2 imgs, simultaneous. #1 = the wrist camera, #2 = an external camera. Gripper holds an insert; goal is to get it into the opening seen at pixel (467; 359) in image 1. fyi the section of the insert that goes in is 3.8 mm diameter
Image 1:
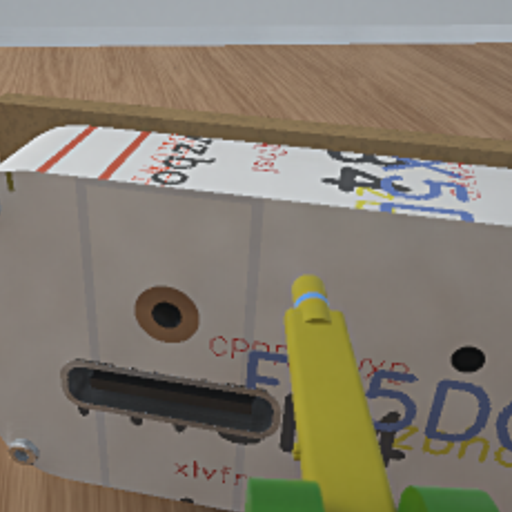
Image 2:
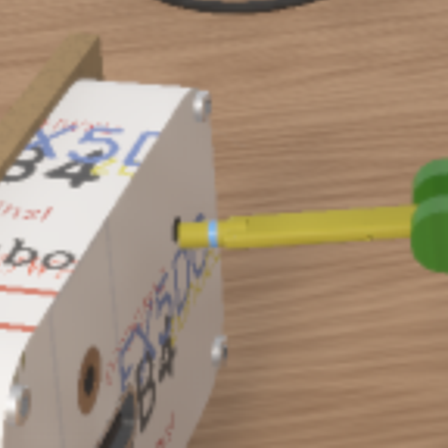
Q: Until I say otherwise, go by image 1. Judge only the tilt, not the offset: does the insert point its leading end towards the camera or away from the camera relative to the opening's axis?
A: Away
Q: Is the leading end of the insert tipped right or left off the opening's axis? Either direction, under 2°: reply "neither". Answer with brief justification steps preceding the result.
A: Leading end at [307, 288]
30 mm back along its center line: [342, 468]
If it were straight, that would be at [270, 476]
The difference has a component of 72.4 px right
At about 12.75 px/mm, that's 72.4 / 12.75 = 5.7 mm
Its rear end leans asin(5.7 / 30) = 11° that way, so its leading end points left
Answer: Left
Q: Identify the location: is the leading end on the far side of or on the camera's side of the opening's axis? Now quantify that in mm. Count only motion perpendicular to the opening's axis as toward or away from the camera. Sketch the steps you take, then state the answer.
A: Image 1: leading end at [307, 288], opening at [467, 359]
Image 2: leading end at [180, 236], opening at [176, 229]
Let g be the gap along the axis, d the offset away from image 1's camera, and s the offset to the right in image 1
s ≈ -19.0 mm
In image 1 it looks -10.4 mm out along the axis: 0.59 g + 0.79 d + 0.14 s = -10.4
In image 2 it looks 0.7 mm out along the axis: 0.96 g + 0.2 d + 0.22 s = 0.7
Solving: g = 8.4 mm, d = -16.1 mm
Answer: 16.1 mm to the camera's side
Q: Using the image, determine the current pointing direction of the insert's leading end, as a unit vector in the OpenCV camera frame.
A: [0.03, -0.50, 0.86]
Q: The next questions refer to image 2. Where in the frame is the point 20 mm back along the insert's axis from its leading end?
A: [313, 227]
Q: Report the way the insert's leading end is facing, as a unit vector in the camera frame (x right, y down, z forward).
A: [-0.99, 0.08, 0.08]
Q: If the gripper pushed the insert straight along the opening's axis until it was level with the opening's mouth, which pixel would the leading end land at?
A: [127, 231]
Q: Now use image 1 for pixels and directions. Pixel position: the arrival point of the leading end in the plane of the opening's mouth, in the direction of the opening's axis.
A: [314, 255]
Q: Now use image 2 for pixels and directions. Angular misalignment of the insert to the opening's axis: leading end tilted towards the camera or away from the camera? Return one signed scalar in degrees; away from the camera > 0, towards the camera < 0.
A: -7
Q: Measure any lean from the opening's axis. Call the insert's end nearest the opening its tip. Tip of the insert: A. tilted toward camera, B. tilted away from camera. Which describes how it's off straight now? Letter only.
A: A
